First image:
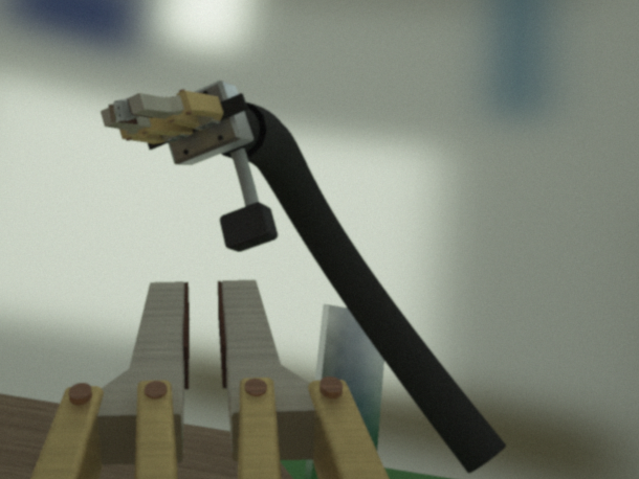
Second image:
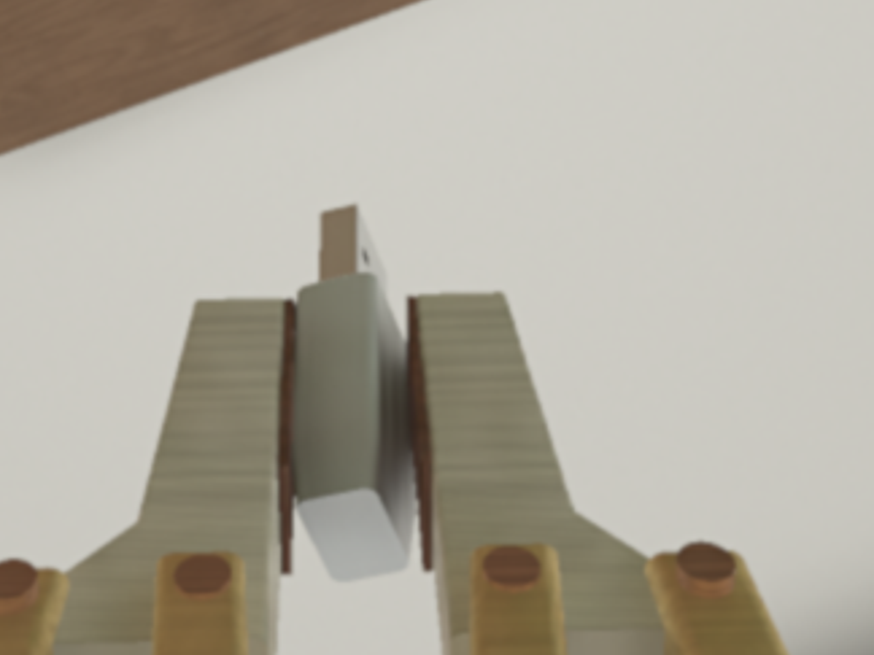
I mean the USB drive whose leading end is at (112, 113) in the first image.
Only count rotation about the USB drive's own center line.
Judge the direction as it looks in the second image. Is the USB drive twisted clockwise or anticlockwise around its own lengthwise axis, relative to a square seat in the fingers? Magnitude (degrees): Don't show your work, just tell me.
17° anticlockwise

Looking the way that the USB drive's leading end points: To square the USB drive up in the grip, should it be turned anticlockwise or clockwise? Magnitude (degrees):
17° clockwise

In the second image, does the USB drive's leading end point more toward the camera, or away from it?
Away
